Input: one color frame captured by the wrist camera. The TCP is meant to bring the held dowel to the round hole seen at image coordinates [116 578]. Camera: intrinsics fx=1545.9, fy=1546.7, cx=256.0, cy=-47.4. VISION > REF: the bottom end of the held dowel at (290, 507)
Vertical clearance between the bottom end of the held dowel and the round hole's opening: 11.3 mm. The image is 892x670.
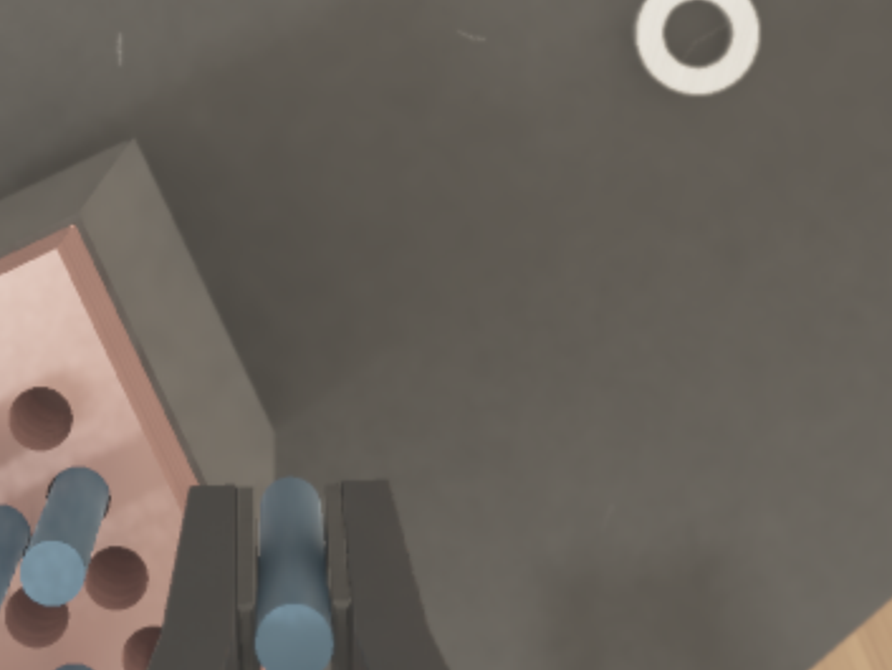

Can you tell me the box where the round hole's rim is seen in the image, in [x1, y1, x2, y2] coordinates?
[83, 546, 148, 610]

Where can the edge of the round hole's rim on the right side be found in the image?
(148, 582)

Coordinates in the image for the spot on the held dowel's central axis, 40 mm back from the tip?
(293, 632)

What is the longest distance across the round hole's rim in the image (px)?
65 px

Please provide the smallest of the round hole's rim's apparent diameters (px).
64 px

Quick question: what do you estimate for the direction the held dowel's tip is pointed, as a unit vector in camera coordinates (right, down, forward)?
[0.01, 0.05, 1.00]

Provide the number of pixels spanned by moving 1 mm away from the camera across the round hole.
7.5

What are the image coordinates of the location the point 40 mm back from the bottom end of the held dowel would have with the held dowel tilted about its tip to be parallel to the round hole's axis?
(296, 652)

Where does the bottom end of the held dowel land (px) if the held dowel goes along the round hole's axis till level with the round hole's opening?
(289, 477)

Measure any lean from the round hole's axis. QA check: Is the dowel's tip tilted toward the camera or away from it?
The tip is tilted 3° away from the camera.

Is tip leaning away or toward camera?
away

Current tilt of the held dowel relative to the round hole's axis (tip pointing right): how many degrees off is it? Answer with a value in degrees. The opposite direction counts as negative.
1

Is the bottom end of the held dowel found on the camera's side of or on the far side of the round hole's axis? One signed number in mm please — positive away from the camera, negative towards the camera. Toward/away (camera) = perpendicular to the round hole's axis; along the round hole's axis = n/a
-16.1

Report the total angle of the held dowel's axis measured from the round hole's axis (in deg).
3 deg
